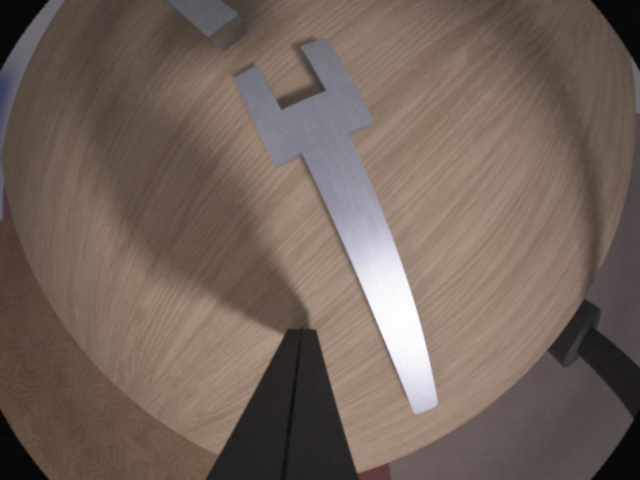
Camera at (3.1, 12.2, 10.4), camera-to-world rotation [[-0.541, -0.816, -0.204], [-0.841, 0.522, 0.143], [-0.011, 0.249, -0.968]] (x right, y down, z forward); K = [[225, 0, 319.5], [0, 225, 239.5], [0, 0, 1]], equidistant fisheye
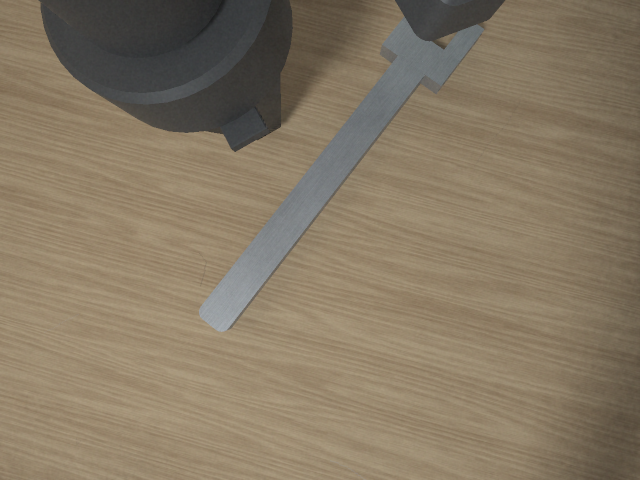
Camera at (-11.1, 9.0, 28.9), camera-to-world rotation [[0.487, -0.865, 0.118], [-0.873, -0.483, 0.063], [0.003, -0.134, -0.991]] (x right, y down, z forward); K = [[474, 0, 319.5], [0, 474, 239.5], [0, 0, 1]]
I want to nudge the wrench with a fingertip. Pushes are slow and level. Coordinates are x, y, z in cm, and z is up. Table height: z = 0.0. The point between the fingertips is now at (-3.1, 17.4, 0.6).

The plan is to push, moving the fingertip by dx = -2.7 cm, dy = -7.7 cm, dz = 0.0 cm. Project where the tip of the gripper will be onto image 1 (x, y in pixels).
(444, 302)

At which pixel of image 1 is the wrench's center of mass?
(380, 273)

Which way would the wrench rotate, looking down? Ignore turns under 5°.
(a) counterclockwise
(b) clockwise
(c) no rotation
a

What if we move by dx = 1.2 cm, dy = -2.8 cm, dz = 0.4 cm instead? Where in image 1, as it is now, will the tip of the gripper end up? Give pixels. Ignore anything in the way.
(335, 303)

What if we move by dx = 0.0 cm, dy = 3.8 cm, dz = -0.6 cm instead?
(255, 353)

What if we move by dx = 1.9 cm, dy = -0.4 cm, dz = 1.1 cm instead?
(284, 322)

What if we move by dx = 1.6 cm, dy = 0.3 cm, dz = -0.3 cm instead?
(280, 316)
